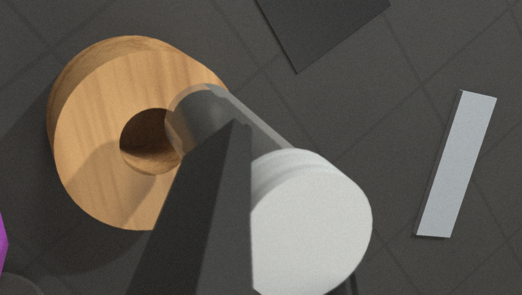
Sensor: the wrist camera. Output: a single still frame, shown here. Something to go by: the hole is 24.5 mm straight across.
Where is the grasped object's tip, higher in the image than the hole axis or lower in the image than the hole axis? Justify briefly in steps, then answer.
Tip at (202, 120), hole at (155, 142)
Gap along the axis ≈ 26.8 mm
Pushed straight in, it lands at (178, 99)
Its miss has a component of 40.0 px toward the top of the picture
Scale that way ≈ 2.79 px/mm
Offset = 40.0 / 2.79 = 14.3 mm
So: Higher
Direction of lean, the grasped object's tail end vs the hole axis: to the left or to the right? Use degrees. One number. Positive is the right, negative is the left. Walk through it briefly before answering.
Tip at (202, 120)
50 mm back along its center line: (260, 185)
If it were straight, that would be at (266, 176)
The difference has a component of 6.4 px to the left
At about 4.02 px/mm, that's 6.4 / 4.02 = 1.6 mm
Its tail end leans asin(1.6 / 50) = 2° that way, so its tip points to the right
So: -2
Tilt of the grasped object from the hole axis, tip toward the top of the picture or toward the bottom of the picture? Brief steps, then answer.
Tip at (202, 120)
50 mm back along its center line: (260, 185)
If it were straight, that would be at (266, 176)
The difference has a component of 7.4 px toward the bottom of the picture
At about 3.99 px/mm, that's 7.4 / 3.99 = 1.9 mm
Its tail end leans asin(1.9 / 50) = 2° that way, so its tip points toward the top of the picture
So: Up
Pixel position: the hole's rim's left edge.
(119, 146)
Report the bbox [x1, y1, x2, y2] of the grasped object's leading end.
[167, 86, 235, 152]
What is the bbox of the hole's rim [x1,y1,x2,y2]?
[119, 108, 189, 175]
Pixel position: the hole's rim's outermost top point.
(153, 108)
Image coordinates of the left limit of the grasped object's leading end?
(167, 123)
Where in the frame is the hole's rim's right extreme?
(189, 137)
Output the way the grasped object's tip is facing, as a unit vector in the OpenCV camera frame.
[-0.35, -0.34, 0.87]
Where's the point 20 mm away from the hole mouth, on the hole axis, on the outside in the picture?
(169, 160)
